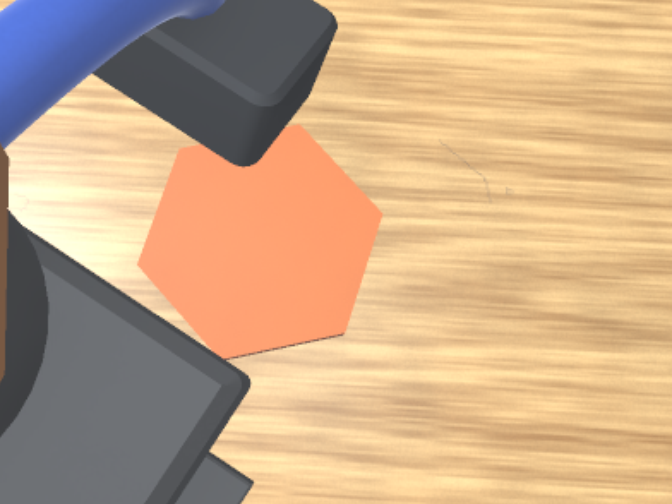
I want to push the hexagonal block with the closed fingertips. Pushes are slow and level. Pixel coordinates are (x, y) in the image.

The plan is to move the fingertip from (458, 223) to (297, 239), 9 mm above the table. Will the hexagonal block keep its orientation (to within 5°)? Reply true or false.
true
